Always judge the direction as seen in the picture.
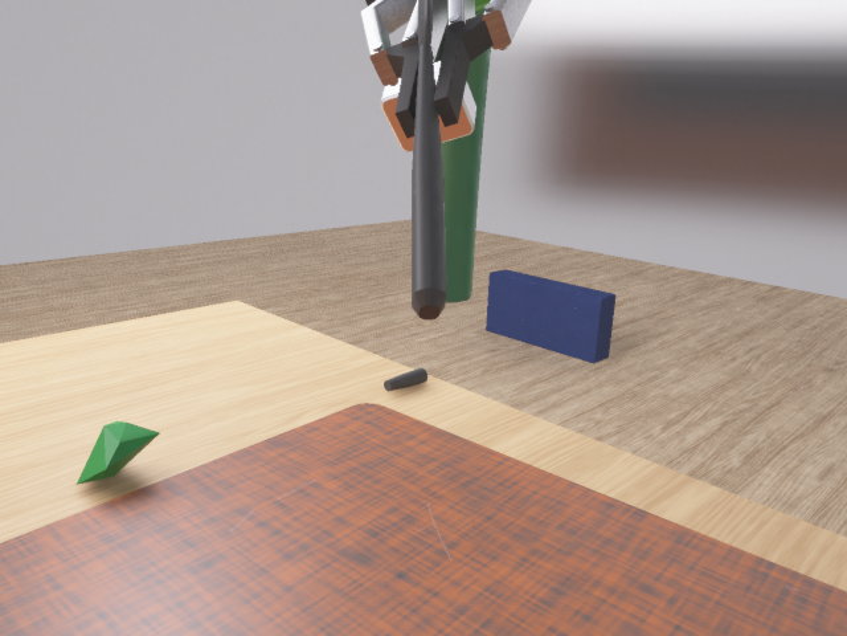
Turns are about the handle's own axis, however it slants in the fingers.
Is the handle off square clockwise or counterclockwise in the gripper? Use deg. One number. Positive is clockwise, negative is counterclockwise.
27
